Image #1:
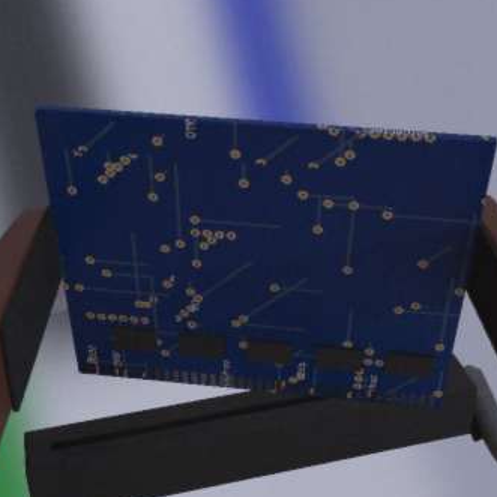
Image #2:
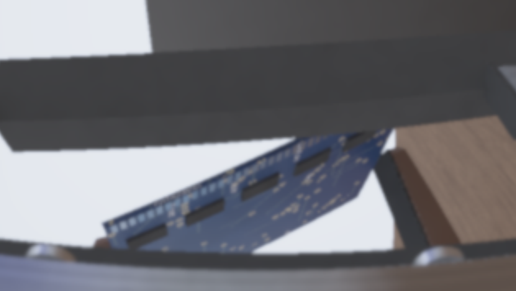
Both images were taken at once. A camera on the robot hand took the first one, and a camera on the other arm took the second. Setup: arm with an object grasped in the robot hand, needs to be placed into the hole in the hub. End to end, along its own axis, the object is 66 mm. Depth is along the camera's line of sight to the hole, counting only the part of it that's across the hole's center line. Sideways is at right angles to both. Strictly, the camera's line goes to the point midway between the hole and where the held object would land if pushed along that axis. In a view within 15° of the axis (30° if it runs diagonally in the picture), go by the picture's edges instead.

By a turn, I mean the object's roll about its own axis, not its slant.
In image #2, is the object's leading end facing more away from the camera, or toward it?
Toward

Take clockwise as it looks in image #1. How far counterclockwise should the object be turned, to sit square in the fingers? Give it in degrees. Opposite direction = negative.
+9

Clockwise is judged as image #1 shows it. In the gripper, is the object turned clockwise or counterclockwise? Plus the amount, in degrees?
9° clockwise
